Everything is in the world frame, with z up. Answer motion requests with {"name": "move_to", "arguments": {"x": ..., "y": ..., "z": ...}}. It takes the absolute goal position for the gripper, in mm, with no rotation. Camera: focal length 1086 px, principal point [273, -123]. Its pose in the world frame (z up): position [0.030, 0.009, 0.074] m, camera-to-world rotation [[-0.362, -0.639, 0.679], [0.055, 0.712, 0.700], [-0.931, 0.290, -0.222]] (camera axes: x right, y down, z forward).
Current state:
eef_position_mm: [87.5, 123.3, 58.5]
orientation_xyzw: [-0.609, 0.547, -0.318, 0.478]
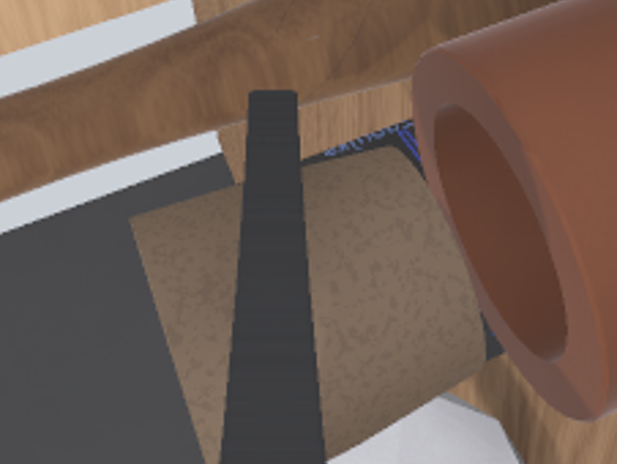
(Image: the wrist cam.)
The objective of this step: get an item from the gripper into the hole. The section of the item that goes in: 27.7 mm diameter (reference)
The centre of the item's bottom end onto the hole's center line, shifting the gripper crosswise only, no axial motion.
{"name": "move_to", "arguments": {"x": 87.4, "y": 123.0, "z": 58.5}}
